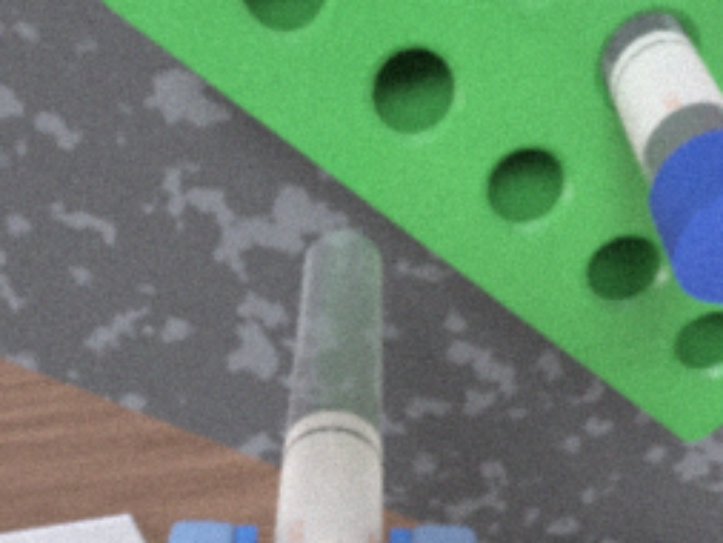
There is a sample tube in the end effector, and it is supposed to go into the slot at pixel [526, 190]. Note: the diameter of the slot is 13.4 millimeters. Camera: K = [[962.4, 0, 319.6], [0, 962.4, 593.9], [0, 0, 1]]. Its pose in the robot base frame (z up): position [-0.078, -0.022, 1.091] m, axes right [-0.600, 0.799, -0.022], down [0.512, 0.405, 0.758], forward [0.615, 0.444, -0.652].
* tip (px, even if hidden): (343, 263)
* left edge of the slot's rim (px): (487, 197)
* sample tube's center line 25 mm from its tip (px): (338, 347)
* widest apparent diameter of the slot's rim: 83 px
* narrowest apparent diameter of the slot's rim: 70 px
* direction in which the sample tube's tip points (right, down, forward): [0.04, -0.74, 0.67]
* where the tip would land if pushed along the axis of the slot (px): (343, 216)
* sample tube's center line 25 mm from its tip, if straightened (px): (342, 352)

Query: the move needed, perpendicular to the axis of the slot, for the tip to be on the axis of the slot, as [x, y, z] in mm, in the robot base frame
[-22.9, 22.1, 0.0]

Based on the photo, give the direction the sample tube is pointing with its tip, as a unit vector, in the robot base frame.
[0.01, 0.04, -1.00]

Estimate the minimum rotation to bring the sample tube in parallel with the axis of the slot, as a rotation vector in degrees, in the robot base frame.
[-2, 1, 0]

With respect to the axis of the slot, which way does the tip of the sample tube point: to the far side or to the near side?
far side
